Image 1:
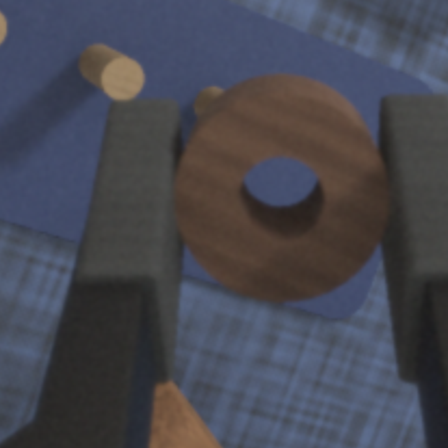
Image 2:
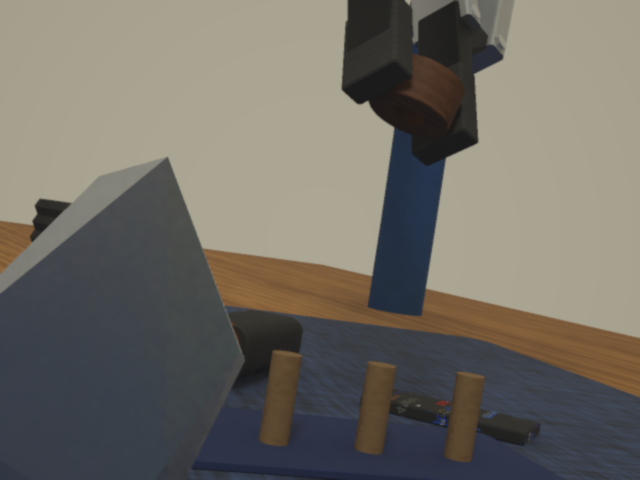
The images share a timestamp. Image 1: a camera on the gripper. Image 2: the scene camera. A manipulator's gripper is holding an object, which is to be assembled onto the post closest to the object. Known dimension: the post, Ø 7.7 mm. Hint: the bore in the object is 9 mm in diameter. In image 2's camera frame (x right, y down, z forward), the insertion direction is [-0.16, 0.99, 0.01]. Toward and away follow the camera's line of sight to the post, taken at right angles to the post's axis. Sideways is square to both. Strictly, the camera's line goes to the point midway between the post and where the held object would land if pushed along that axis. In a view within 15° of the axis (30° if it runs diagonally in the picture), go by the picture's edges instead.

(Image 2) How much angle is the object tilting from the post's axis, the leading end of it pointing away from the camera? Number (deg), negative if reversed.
-16.6
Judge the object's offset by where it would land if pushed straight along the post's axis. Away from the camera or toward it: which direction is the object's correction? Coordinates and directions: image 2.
Away from the camera.
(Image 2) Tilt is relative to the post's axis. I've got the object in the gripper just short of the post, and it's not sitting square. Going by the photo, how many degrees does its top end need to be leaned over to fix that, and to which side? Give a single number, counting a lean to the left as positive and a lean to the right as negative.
14.0°
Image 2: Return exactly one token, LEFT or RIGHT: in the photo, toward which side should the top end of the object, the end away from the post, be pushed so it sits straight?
LEFT
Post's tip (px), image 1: (123, 79)
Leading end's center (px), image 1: (280, 168)
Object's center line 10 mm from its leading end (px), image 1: (281, 194)
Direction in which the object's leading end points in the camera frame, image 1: [0.05, -0.11, 0.99]
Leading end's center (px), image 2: (407, 115)
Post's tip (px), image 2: (382, 364)
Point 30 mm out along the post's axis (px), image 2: (400, 251)
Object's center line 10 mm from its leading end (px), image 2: (422, 83)
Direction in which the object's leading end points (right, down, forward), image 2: [-0.41, 0.88, -0.24]
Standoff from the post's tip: 65 mm
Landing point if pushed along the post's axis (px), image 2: (367, 363)
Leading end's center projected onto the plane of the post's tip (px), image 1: (143, 86)
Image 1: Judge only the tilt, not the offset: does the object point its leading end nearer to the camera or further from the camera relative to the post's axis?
Further
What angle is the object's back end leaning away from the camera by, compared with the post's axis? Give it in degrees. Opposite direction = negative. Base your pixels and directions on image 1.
-17.2
